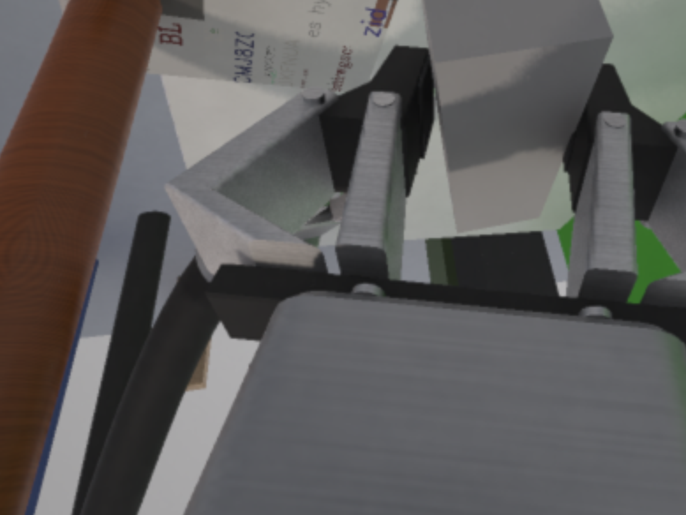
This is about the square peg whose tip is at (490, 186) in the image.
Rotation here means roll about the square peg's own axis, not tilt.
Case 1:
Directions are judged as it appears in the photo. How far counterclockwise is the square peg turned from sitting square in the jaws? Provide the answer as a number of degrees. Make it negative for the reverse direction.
+16

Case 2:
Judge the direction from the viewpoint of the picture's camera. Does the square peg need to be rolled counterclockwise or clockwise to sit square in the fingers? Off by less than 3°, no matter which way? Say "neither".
clockwise

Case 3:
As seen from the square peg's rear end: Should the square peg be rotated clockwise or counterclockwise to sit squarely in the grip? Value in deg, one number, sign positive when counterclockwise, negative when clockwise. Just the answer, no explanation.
-16

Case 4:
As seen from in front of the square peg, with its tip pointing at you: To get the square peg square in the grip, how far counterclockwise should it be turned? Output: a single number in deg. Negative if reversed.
+16
